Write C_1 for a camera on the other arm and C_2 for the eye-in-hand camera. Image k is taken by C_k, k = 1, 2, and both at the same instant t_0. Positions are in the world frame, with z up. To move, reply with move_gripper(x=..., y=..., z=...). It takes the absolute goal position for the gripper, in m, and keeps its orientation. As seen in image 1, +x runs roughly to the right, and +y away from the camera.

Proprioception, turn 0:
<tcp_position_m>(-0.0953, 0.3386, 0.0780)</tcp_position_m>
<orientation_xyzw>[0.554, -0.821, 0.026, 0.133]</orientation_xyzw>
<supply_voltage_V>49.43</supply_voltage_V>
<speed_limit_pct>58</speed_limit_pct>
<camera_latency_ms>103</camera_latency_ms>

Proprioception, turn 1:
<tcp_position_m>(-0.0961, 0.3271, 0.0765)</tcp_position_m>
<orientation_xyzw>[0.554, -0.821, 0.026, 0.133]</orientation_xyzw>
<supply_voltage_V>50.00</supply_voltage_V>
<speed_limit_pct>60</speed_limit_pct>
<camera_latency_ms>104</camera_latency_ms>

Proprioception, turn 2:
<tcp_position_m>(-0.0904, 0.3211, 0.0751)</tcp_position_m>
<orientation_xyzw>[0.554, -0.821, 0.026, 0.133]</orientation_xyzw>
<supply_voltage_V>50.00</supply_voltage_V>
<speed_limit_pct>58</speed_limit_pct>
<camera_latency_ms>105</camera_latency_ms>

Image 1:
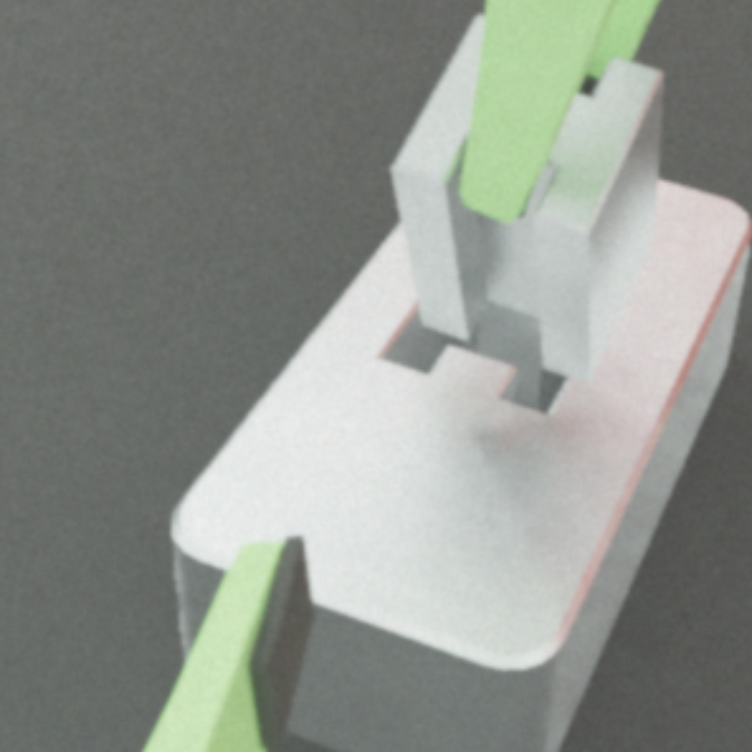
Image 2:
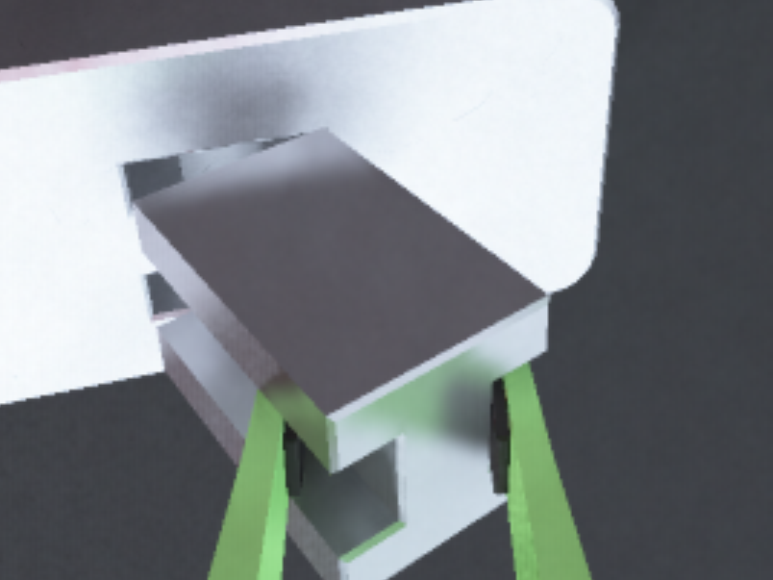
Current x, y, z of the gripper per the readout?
(-0.0904, 0.3211, 0.0751)
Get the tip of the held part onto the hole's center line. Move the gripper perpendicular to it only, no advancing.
move_gripper(x=-0.0965, y=0.3232, z=0.0751)
